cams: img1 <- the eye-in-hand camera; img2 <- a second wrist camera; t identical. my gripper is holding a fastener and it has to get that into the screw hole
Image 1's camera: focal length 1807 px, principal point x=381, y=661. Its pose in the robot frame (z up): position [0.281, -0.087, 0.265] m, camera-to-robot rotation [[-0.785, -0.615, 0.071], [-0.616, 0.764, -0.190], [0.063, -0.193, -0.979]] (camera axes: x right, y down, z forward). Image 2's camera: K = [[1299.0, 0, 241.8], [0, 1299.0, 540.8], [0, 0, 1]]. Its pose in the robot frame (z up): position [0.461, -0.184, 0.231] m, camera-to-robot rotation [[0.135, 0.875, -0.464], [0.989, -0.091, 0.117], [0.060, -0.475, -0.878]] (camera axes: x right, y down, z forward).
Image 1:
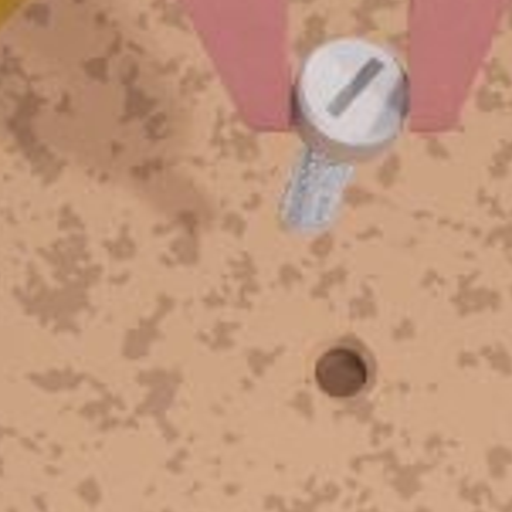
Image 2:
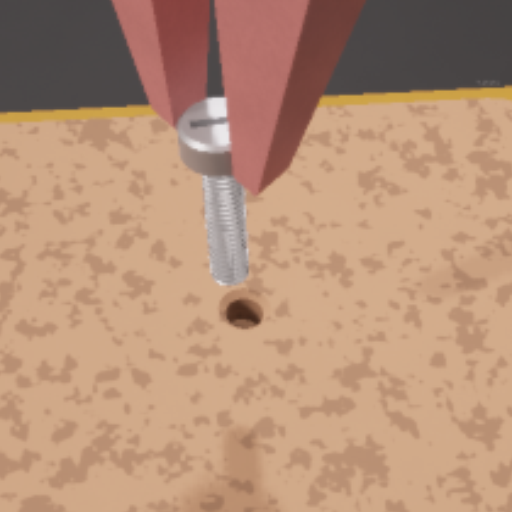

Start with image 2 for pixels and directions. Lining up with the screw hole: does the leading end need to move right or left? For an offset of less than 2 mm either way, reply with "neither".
Right

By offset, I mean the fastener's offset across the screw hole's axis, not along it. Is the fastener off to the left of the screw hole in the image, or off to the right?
It's off to the left.

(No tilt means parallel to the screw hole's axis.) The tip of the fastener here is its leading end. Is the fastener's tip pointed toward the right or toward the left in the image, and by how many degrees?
Toward the right, 6.7°

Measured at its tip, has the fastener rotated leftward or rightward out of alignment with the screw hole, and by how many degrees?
Rightward, 6.7°

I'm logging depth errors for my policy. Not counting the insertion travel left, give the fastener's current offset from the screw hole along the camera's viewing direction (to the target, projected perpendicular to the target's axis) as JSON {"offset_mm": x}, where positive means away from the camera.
{"offset_mm": -11}

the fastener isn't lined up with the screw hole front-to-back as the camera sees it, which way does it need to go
back, away from the camera

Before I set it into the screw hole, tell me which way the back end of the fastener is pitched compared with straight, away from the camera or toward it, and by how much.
Away from the camera by 6.0°
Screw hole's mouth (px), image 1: x=341, y=369
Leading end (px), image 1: x=304, y=209
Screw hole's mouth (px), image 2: x=245, y=309
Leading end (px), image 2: x=230, y=273
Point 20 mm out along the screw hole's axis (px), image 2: x=252, y=229
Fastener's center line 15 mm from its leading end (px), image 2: x=224, y=195
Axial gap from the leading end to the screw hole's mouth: 22 mm
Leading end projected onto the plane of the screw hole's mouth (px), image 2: x=223, y=360
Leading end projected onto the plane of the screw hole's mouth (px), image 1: x=300, y=287
